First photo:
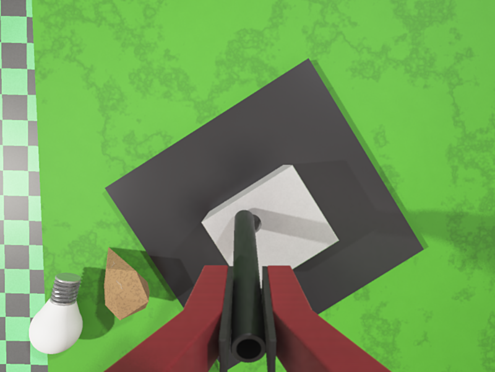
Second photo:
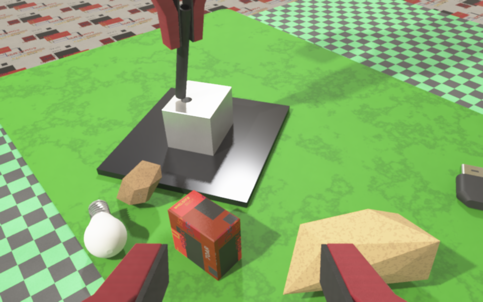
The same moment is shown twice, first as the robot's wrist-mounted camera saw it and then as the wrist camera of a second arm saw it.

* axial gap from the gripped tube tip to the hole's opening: 3.5 mm
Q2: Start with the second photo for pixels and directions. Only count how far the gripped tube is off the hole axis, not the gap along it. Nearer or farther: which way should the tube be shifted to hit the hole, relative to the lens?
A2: Nearer
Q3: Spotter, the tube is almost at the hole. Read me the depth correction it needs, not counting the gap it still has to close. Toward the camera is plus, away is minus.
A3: +0.9 mm
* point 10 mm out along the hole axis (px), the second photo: [185, 87]
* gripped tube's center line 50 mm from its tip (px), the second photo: [183, 36]
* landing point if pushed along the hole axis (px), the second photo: [181, 99]
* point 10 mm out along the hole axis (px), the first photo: [251, 228]
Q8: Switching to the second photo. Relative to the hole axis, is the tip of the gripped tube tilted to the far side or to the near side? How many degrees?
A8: far side, 12 degrees
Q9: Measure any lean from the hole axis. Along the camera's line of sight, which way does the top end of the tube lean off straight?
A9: Toward the camera
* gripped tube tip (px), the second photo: [180, 95]
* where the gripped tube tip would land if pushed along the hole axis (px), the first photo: [244, 217]
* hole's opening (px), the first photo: [251, 224]
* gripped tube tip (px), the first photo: [244, 218]
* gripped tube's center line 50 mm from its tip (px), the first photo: [246, 293]
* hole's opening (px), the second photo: [186, 99]
